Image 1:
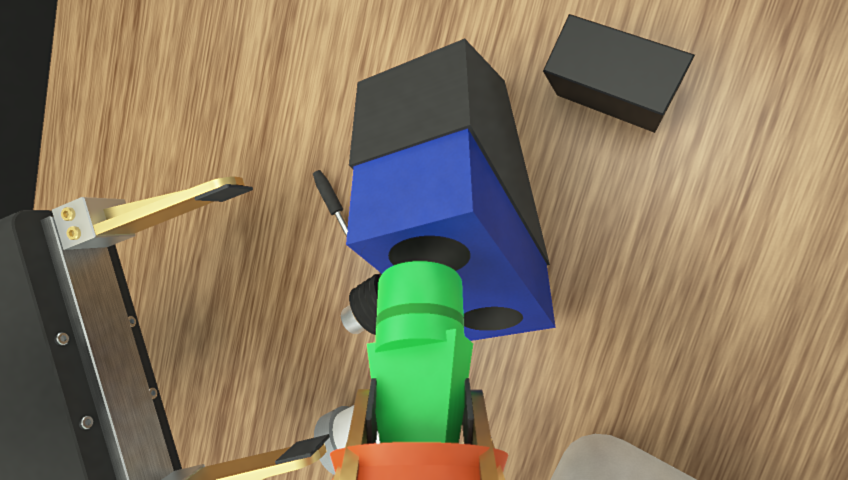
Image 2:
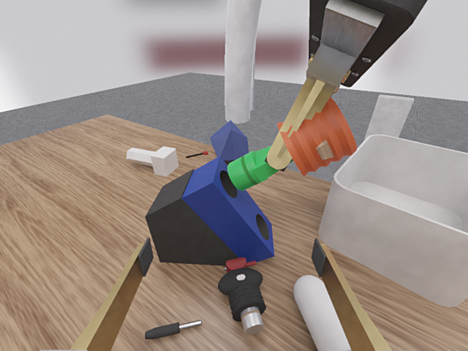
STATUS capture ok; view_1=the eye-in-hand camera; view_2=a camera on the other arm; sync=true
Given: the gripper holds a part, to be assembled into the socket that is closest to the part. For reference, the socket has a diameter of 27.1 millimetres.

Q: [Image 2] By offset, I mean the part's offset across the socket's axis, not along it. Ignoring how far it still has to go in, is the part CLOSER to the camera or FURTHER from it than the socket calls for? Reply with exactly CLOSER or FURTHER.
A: CLOSER
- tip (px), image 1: (420, 280)
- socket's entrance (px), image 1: (429, 257)
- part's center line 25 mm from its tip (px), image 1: (419, 358)
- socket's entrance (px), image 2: (228, 184)
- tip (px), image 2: (235, 177)
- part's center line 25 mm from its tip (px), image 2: (261, 164)
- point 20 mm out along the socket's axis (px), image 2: (248, 174)
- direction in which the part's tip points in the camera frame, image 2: [-0.83, 0.42, 0.36]
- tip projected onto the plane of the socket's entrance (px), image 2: (226, 182)
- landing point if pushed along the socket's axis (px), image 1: (420, 253)
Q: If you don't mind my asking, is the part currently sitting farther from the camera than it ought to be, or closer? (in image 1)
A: closer
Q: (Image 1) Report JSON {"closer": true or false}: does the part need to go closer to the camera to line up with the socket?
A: {"closer": false}
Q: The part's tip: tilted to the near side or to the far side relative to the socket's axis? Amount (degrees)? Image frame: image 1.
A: 0°
